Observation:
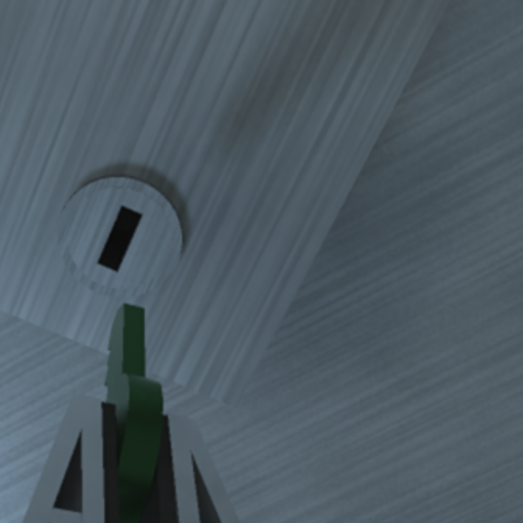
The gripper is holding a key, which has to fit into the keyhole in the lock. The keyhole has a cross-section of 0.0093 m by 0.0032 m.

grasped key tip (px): x=124, y=320
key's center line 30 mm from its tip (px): x=121, y=475
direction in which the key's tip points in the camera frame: [-0.03, -0.63, 0.77]
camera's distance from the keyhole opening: 15.3 cm
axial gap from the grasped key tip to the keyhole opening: 16 mm
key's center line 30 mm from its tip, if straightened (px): x=101, y=428
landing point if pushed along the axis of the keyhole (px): x=133, y=278
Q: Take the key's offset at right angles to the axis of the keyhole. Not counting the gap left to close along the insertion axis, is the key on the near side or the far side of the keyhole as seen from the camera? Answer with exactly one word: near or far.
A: far
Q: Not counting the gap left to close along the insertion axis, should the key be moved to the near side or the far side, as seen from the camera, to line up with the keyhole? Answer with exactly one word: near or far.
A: near
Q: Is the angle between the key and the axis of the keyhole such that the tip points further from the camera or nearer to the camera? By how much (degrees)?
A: nearer, 11°
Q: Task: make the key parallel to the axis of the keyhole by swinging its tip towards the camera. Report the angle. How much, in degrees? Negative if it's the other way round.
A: -11
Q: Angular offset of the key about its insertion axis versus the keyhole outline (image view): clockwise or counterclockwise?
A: counterclockwise
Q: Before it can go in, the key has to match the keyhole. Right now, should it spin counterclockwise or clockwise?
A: clockwise
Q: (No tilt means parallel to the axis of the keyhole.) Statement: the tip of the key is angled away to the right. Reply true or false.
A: false
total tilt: 12°
